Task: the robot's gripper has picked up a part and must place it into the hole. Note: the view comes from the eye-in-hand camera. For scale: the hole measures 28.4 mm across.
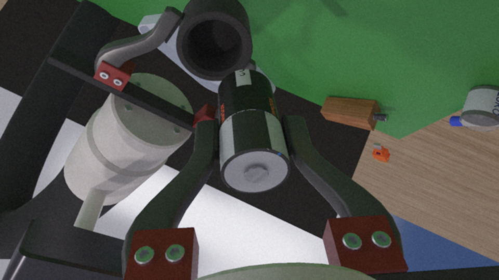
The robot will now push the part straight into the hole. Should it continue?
Not yet. Shift the part 14.0 mm to the left and 11.4 mm toward the viewer. Then guide it straight in.
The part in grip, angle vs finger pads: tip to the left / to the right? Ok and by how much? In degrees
2° left
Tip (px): (244, 92)
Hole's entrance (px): (214, 49)
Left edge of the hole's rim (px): (186, 49)
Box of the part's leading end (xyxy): [217, 68, 271, 113]
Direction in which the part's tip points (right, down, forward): [-0.09, -0.70, 0.71]
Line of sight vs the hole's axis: 28°
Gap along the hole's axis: 21.6 mm
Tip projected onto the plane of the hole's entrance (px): (242, 68)
